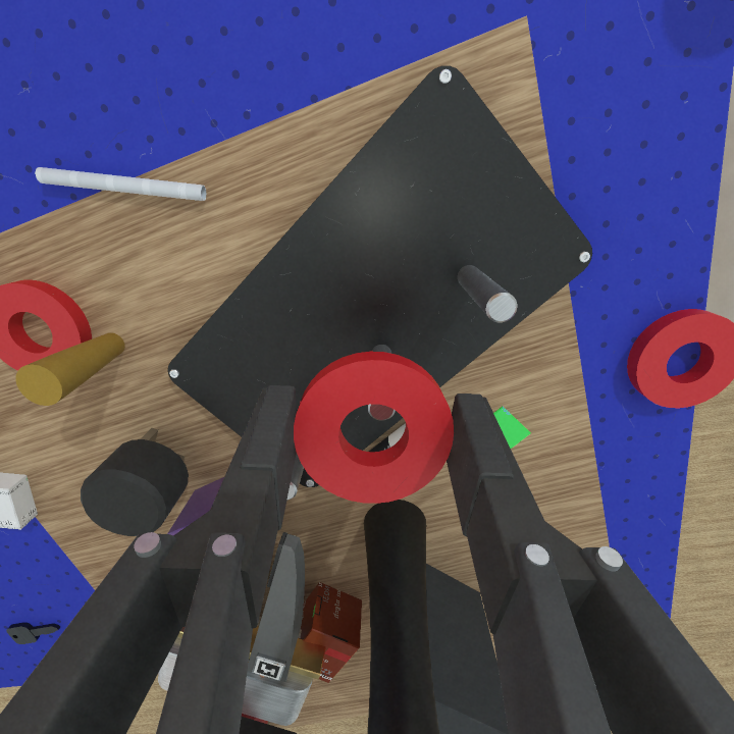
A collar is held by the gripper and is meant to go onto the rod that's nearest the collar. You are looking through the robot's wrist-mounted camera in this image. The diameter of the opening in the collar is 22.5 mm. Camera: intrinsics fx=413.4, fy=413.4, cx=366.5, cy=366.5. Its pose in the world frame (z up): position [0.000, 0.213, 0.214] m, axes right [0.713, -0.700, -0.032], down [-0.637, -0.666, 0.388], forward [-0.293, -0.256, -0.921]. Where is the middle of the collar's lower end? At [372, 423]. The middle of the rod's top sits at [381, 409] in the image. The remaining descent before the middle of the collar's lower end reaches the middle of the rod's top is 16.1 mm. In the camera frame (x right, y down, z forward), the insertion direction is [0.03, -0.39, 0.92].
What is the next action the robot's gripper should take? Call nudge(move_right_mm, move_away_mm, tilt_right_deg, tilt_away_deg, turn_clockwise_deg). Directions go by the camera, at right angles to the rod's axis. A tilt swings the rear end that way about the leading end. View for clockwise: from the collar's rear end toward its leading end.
nudge(3.0, 3.5, -3, 4, 0)
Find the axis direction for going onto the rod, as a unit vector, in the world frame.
[0.00, 0.00, -1.00]
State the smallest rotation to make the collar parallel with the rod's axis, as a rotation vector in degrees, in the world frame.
[1, -5, 0]
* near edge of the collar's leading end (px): [373, 351]
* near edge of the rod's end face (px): [381, 399]
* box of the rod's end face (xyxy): [369, 399, 393, 419]
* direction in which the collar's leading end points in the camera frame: [-0.02, -0.33, 0.95]
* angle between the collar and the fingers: 13.6°
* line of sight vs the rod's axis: 28.7°
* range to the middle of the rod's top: 15.8 cm
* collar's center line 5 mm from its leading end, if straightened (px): [372, 430]
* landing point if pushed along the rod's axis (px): [373, 401]
